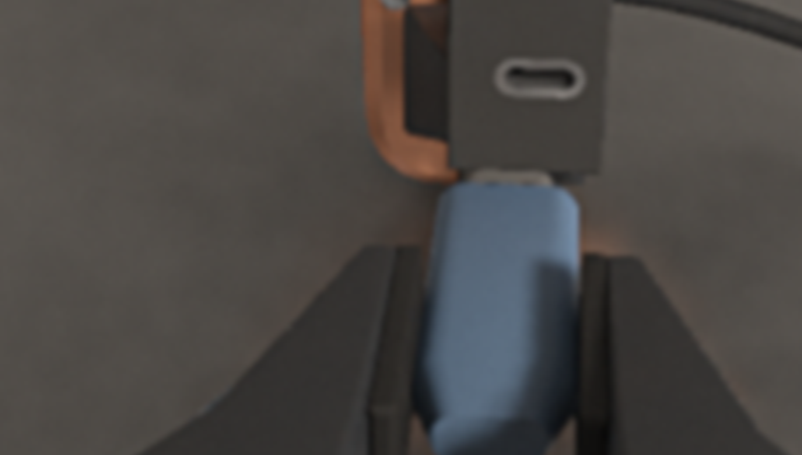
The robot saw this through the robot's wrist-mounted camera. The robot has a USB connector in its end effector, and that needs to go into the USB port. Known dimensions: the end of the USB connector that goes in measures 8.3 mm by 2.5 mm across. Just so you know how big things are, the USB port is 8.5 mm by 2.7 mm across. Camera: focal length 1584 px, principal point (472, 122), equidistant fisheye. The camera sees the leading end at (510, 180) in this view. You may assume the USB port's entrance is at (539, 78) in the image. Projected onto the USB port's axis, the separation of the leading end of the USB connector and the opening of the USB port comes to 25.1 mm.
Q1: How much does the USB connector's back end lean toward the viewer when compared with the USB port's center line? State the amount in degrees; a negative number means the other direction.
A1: 0

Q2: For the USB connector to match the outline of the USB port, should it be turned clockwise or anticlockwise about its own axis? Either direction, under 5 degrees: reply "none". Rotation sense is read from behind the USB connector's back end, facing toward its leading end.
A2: none

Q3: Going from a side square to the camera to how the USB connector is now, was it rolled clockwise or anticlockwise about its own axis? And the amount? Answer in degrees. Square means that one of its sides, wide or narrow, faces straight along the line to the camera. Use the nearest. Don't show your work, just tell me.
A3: 2 degrees anticlockwise

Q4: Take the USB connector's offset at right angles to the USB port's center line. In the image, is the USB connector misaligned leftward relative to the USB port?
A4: Yes

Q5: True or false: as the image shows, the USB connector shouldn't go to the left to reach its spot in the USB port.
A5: True

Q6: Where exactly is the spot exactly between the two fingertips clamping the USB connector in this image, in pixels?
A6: (500, 302)

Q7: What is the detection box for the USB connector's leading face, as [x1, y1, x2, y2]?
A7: [470, 168, 550, 192]

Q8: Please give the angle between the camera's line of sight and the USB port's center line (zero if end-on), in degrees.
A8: 25

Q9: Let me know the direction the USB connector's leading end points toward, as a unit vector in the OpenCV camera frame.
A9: [0.06, -0.45, 0.89]

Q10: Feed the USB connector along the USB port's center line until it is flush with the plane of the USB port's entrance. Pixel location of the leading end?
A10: (517, 76)

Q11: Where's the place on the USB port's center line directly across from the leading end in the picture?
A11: (535, 183)

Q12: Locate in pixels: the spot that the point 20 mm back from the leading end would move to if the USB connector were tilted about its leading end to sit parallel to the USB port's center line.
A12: (503, 286)

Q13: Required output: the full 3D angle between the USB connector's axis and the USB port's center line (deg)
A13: 0
